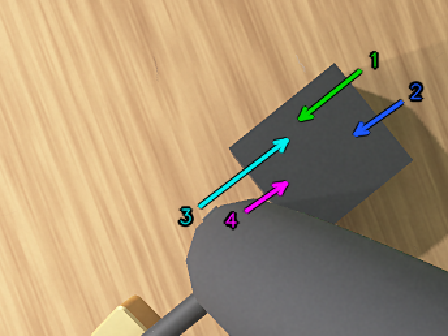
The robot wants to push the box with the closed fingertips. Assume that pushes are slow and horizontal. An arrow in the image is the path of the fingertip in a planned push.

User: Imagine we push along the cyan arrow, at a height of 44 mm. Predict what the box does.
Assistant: It slides, and turns clockwise by about 20° (seen from above).
